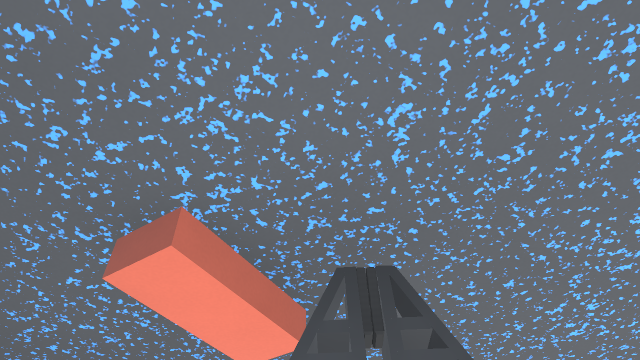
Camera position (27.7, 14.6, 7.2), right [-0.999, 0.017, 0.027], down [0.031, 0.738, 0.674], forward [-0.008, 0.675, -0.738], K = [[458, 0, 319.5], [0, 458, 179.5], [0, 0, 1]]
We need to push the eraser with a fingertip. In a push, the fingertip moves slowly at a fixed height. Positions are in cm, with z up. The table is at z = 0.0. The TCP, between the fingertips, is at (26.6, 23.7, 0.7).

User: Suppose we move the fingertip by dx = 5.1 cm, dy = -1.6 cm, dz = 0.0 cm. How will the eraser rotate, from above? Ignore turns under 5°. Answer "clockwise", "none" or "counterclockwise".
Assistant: counterclockwise
